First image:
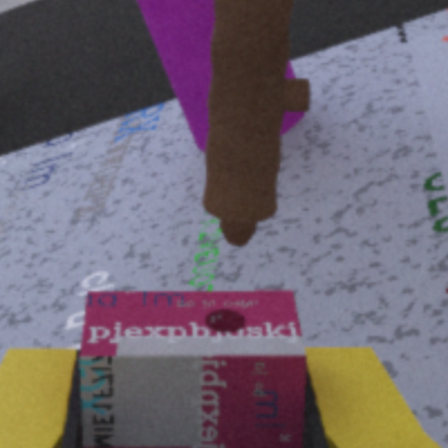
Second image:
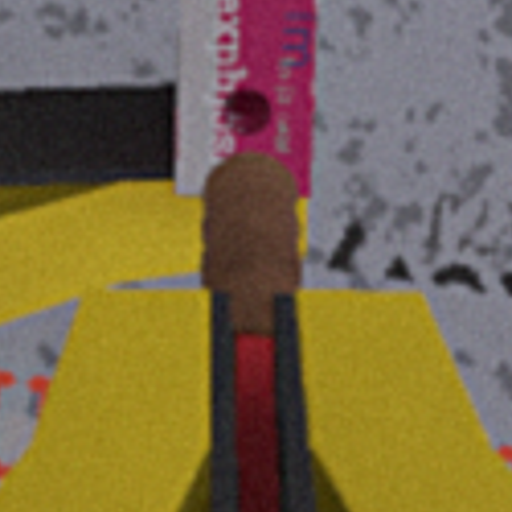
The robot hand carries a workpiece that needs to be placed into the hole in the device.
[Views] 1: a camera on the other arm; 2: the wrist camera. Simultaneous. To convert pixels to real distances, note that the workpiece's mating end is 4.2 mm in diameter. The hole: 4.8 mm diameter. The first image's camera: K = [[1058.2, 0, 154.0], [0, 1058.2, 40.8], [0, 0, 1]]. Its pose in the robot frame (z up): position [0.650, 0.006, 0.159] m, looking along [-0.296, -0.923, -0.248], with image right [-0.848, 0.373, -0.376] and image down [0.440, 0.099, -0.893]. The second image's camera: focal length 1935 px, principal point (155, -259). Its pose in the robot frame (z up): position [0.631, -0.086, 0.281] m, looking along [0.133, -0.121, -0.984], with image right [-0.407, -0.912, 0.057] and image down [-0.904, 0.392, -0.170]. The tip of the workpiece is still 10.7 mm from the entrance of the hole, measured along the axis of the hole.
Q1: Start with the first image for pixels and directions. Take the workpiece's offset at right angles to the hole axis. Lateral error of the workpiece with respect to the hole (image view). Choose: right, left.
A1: Right
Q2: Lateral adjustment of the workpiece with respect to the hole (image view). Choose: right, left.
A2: Left
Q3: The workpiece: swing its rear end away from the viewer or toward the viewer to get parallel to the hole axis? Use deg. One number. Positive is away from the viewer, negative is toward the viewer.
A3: +1
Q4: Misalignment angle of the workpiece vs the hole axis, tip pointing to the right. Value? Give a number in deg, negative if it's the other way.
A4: -2
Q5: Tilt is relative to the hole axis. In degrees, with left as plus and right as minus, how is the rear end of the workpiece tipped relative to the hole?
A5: -2°
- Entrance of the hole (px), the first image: (225, 320)
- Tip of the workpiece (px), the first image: (237, 240)
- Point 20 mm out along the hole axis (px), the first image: (228, 167)
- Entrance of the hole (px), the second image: (246, 111)
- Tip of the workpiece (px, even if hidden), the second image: (249, 171)
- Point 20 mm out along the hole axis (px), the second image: (251, 205)
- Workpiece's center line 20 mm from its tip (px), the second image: (251, 287)
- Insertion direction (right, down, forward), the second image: [0.02, -0.20, 0.98]
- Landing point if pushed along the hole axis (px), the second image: (246, 123)
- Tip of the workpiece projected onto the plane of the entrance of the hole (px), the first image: (235, 320)
